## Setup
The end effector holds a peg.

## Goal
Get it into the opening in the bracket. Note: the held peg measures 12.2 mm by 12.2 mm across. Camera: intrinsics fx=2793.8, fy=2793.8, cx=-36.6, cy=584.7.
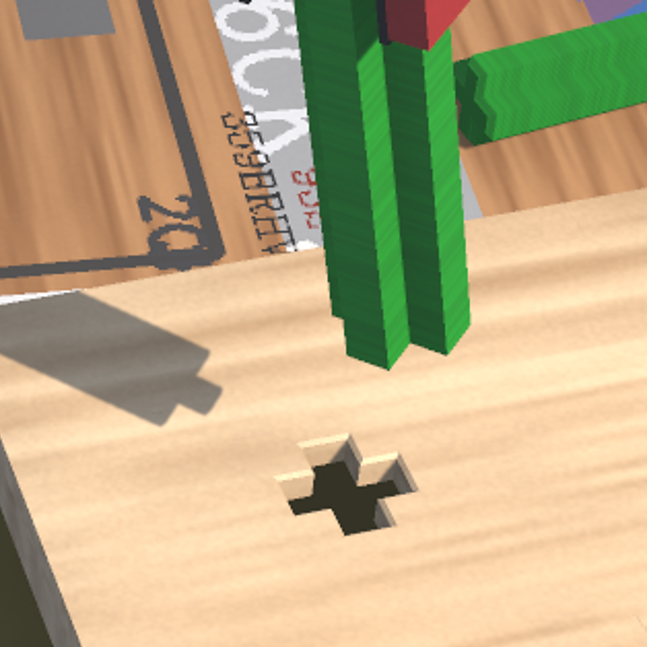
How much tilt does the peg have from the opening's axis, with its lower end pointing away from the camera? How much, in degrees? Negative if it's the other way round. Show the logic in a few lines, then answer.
If it were straight, the peg would be seen about 48° from end-on
It's seen about 44° from end-on
Its tail end leans 48 - 44 = 4° towards the camera, so its lower end points away from the camera
Final answer: 4
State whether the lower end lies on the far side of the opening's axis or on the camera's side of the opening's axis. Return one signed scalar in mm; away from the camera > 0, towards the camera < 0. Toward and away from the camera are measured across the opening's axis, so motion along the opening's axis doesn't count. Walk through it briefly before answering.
Lower end at (401, 326), opening at (346, 483)
Gap along the axis ≈ 23.3 mm
Pushed straight in, it lands at (374, 500)
Its miss has a component of 12.4 px towards the camera
Scale that way ≈ 7.17 px/mm
Offset = 12.4 / 7.17 = 1.7 mm
Final answer: -1.7
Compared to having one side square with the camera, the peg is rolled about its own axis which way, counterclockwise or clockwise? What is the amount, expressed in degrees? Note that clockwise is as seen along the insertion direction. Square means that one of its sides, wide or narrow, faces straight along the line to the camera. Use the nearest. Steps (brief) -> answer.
Across its lower end, its midline runs from (352, 309) to (451, 343)
Square to the camera, that would run from (345, 332) to (458, 319)
So it's rolled about 34° clockwise
Final answer: 34 deg clockwise
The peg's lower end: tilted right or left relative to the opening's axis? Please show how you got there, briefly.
Lower end at (401, 326)
30 mm back along its center line: (377, 79)
If it were straight, that would be at (442, 65)
The difference has a component of 61.8 px left
At about 11.88 px/mm, that's 61.8 / 11.88 = 5.2 mm
Its tail end leans asin(5.2 / 30) = 10° that way, so its lower end points right
Final answer: right
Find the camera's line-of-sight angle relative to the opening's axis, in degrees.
45
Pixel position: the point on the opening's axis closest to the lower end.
(371, 309)
